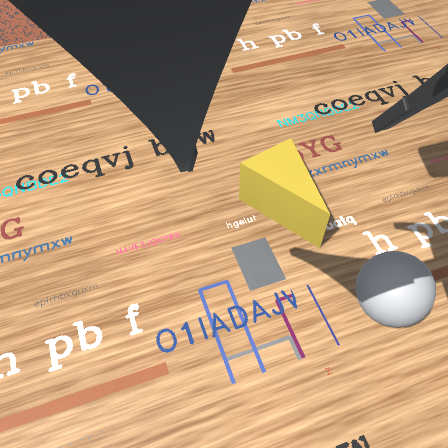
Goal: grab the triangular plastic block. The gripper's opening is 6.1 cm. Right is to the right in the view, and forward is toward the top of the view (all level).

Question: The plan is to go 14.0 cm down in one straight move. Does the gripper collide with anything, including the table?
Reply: Yes.
